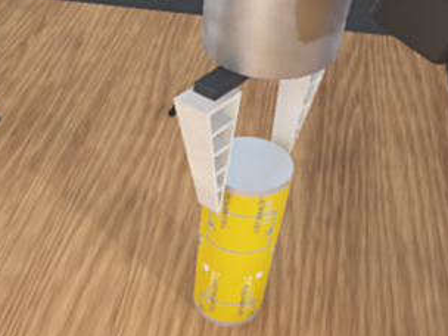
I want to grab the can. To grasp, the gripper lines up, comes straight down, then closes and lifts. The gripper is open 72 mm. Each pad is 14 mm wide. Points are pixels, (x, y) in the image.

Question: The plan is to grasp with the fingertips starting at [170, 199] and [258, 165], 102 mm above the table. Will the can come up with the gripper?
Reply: No.
